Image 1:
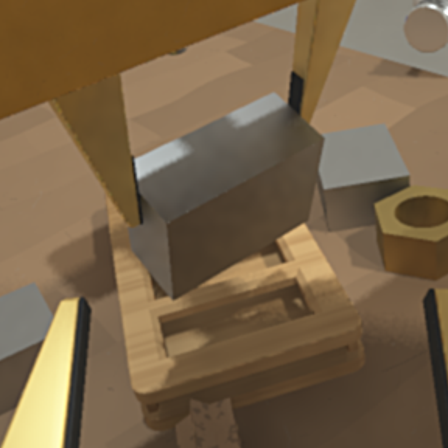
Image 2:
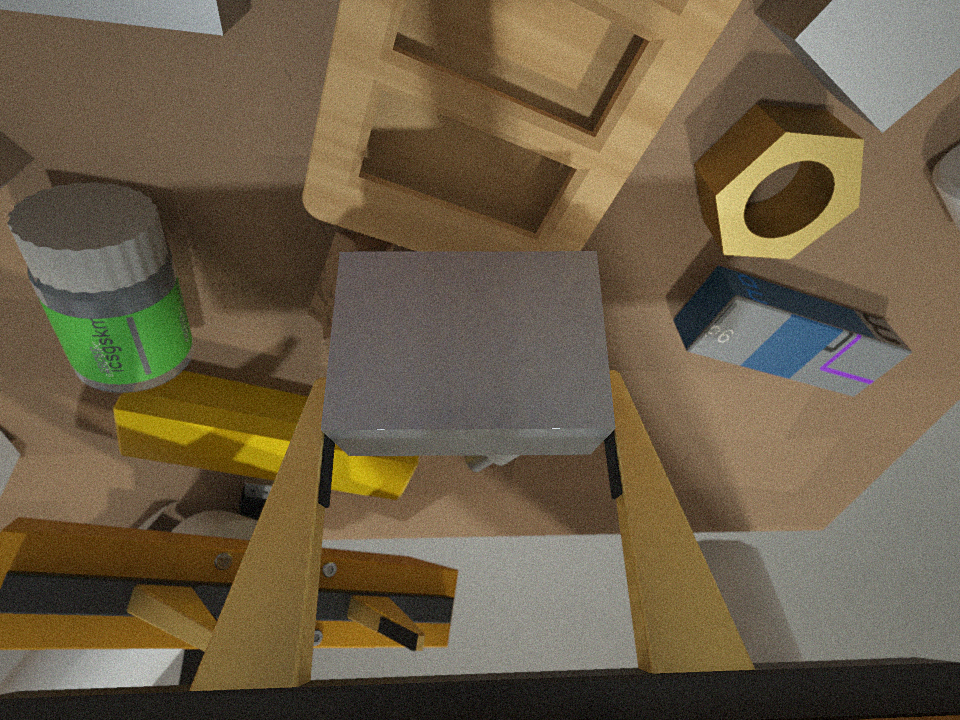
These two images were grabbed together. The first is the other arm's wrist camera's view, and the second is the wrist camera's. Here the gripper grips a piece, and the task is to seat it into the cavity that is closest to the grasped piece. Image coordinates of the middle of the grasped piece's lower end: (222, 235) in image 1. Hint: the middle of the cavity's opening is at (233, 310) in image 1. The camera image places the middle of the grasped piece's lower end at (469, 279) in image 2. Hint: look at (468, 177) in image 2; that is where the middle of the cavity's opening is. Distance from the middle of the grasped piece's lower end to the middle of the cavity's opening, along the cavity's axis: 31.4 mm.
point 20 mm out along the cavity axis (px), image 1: (220, 259)
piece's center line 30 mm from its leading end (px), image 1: (224, 159)
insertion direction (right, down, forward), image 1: [0.15, 0.78, 0.61]
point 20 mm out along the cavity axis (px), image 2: (469, 223)
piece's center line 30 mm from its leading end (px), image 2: (469, 429)
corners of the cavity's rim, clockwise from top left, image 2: (380, 93), (578, 173), (537, 244), (357, 181)
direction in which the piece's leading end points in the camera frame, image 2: [-0.01, -0.93, 0.37]
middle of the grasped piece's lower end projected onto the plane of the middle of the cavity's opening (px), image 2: (466, 199)
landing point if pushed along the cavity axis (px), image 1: (242, 319)
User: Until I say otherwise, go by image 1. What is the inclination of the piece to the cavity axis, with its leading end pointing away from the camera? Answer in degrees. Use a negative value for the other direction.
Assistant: 21
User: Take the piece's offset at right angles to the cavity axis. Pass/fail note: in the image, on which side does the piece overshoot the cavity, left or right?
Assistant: Right
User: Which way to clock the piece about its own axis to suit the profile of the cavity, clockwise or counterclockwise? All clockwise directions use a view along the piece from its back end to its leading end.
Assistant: clockwise
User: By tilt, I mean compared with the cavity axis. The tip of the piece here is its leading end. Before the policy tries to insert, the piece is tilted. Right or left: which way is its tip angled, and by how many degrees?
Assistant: Left, 9 degrees
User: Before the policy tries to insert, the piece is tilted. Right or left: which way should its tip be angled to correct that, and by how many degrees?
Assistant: Right, 9 degrees
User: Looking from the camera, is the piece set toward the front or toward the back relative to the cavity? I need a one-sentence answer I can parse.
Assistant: It is set toward the front.
